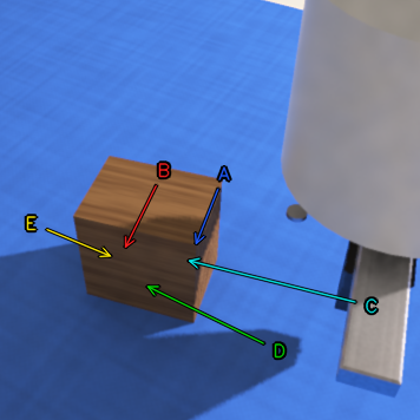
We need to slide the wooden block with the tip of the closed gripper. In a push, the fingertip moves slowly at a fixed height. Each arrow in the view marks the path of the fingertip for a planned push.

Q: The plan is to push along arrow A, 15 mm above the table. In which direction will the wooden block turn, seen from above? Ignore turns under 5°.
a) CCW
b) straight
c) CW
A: c
